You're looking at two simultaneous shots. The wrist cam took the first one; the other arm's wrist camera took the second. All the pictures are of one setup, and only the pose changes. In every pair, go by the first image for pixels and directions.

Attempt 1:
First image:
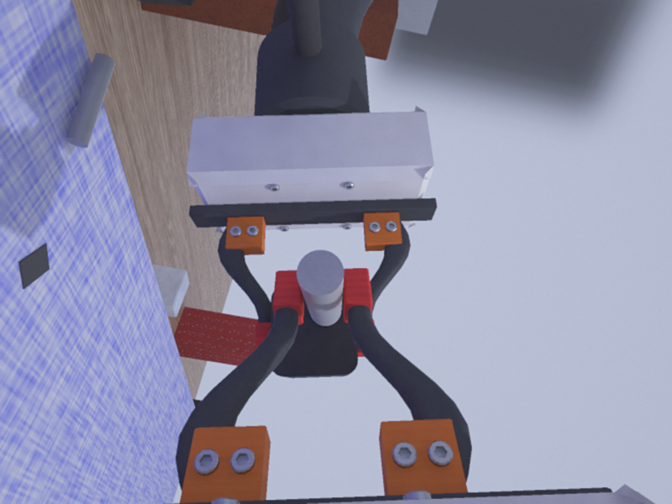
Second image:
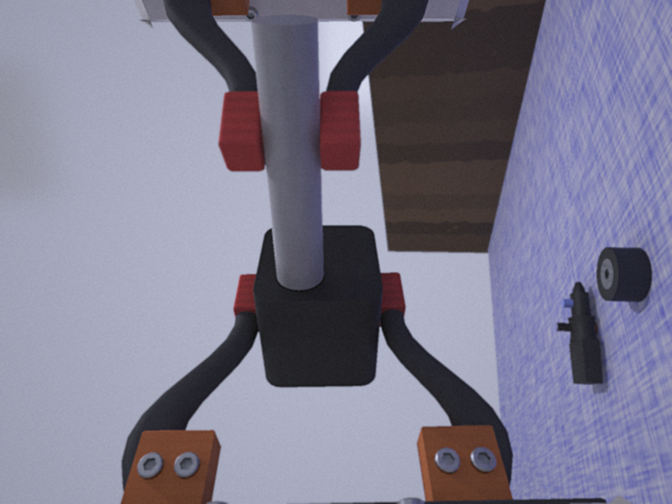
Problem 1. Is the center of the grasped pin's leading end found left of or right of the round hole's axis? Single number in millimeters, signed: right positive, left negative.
0.0

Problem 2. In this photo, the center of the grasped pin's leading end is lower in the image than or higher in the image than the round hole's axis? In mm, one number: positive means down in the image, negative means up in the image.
0.0
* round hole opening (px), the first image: (325, 310)

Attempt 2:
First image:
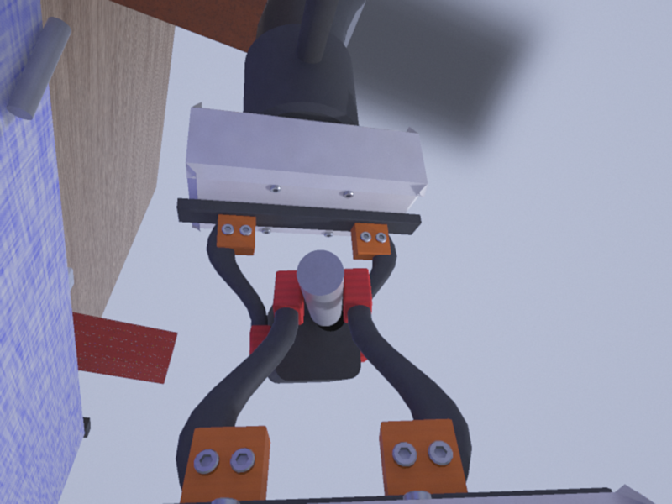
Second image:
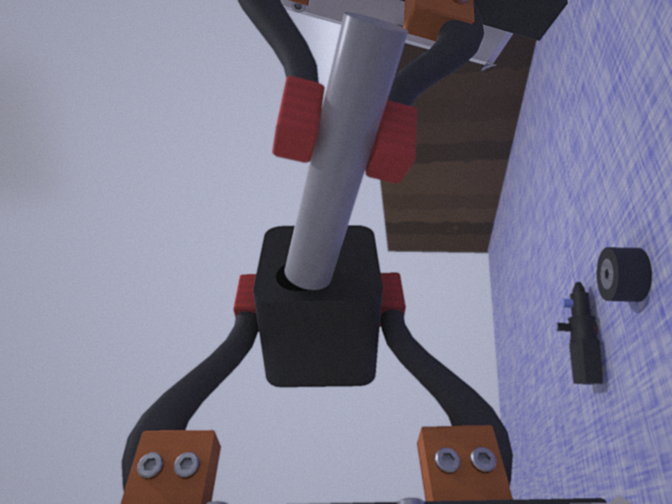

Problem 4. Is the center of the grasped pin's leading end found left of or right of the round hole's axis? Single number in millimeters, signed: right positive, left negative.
-2.3

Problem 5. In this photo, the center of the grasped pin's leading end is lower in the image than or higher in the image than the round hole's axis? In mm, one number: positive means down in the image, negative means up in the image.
-1.5
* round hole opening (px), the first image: (330, 315)
